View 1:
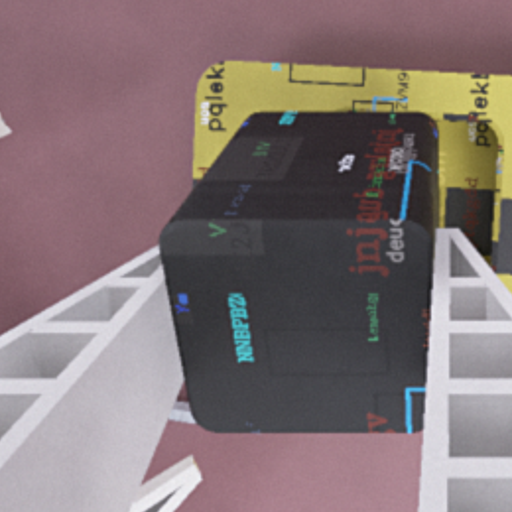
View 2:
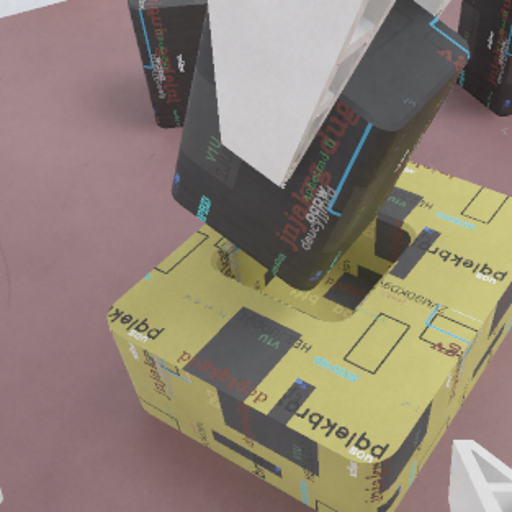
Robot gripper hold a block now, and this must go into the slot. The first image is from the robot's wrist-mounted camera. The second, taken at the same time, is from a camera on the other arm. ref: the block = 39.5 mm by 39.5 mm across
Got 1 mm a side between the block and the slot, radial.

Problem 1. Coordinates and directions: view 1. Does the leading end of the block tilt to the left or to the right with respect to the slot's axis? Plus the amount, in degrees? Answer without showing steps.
3 deg left
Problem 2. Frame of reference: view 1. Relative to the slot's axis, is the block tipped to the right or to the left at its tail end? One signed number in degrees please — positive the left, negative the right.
-3
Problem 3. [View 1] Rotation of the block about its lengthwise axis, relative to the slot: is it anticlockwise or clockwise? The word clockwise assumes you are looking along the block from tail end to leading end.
Anticlockwise
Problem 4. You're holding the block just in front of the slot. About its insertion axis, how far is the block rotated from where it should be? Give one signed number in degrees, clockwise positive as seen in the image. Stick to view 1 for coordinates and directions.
-3°
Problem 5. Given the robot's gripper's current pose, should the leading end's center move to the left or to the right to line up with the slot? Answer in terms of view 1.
Right
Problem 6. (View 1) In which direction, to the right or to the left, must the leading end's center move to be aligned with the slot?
Right
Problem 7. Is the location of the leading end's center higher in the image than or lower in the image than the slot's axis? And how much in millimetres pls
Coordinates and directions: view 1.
2.9 mm higher
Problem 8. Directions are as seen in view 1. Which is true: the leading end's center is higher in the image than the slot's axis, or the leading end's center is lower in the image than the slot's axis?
Higher
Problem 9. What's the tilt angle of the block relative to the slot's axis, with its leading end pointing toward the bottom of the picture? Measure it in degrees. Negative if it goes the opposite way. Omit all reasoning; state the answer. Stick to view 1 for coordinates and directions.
-22
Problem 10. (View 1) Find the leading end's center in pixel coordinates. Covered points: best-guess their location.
(345, 198)
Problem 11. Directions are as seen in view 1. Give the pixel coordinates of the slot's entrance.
(406, 204)
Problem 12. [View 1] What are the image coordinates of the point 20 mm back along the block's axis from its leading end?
(331, 246)
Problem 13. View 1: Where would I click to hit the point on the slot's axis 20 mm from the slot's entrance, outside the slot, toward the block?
(395, 212)
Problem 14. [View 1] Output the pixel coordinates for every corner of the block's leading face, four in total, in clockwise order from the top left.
(245, 114), (434, 113), (436, 275), (265, 275)
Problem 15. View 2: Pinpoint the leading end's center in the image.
(280, 203)
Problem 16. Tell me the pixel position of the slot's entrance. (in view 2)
(315, 246)
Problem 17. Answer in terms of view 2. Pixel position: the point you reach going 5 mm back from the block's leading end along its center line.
(286, 188)
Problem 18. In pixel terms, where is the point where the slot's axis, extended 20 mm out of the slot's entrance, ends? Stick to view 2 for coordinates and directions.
(312, 184)
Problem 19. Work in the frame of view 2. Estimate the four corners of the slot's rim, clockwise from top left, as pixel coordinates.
(207, 263), (295, 182), (418, 231), (339, 324)
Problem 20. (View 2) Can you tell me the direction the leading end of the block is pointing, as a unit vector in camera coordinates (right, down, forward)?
[-0.35, 0.45, 0.82]
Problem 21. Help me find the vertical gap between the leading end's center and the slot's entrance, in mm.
20.2
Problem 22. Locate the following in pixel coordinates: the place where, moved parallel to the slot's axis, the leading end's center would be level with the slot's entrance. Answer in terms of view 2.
(286, 266)
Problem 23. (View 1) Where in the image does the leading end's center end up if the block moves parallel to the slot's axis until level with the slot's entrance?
(363, 192)
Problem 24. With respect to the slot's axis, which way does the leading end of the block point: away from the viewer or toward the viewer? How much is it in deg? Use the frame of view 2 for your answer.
10 deg away
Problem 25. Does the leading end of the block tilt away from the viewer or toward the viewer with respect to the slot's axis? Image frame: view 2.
Away
